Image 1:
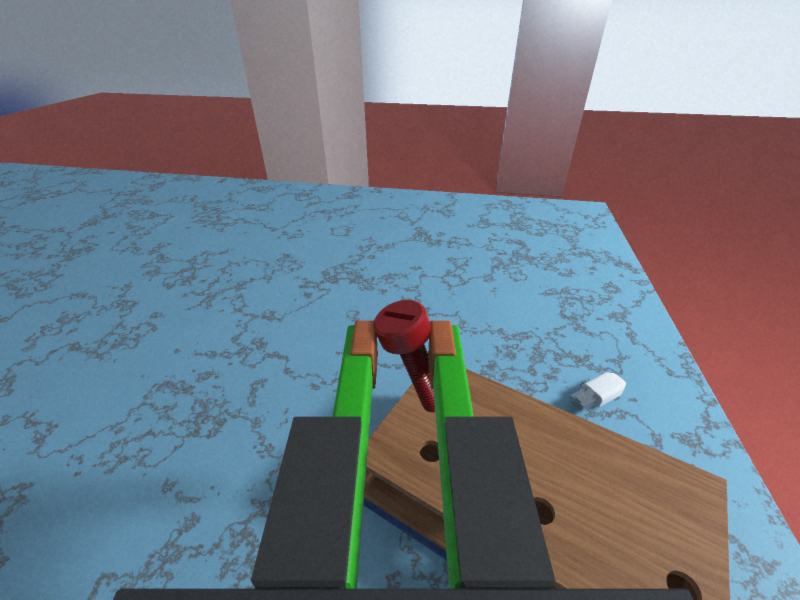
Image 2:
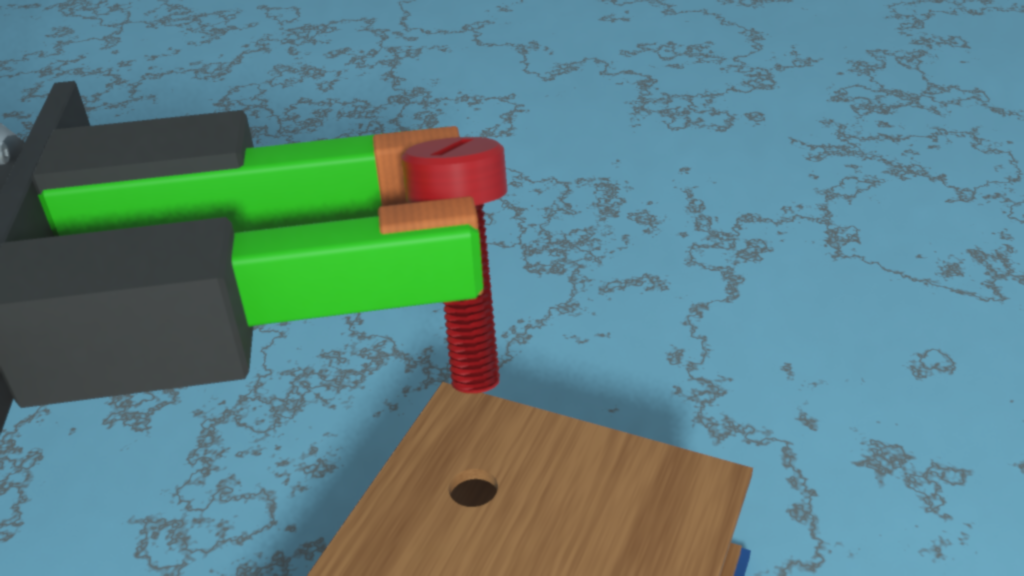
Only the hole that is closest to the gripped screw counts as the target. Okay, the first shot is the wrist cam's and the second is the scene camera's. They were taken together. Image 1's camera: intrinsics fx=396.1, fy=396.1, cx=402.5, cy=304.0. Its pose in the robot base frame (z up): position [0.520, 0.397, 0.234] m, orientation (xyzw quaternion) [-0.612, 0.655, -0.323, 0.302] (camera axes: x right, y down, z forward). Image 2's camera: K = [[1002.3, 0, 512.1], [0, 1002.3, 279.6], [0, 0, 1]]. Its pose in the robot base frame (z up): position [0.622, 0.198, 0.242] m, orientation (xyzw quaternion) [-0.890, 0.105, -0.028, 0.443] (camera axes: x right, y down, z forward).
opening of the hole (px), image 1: (431,451)
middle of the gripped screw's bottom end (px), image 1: (434,403)
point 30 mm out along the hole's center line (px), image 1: (433,416)
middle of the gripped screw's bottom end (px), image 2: (475,383)
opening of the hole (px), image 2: (473,487)
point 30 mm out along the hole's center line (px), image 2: (465,405)
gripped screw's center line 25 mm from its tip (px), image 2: (466,285)
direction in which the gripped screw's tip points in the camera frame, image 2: [0.08, 0.94, 0.34]
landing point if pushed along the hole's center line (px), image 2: (484,485)
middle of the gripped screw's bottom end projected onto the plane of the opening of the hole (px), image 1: (430,446)

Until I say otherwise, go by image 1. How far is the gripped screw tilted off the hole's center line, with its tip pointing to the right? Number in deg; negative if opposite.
17.3

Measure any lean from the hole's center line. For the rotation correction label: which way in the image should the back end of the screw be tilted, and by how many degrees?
Right, 17.3°

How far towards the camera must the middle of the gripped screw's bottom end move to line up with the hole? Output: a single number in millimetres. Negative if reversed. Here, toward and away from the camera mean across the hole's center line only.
3.0

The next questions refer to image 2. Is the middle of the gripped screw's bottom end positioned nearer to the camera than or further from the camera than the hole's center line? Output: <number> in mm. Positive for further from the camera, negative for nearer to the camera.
0.2

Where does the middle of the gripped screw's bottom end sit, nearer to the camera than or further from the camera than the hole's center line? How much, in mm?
0.2 mm further

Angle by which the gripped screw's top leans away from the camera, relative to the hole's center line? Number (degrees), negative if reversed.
17.4
